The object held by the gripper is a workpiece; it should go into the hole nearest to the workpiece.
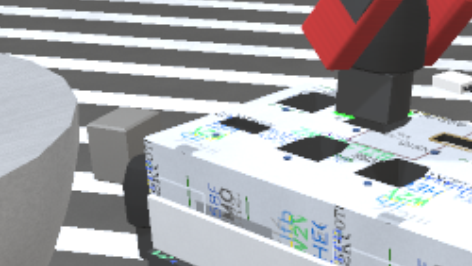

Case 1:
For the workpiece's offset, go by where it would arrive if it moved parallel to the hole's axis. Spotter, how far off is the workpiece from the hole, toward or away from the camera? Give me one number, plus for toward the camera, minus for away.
-3.5 mm
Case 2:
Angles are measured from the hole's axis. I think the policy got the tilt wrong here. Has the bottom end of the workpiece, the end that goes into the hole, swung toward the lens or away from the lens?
toward
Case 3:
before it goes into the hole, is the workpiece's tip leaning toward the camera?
yes
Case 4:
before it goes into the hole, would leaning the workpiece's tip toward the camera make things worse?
yes
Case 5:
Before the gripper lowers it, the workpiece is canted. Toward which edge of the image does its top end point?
Right
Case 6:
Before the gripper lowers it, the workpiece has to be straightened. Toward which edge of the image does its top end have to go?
Left
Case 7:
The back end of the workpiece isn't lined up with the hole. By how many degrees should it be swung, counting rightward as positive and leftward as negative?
-6°
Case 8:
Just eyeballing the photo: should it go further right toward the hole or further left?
It should go further right.
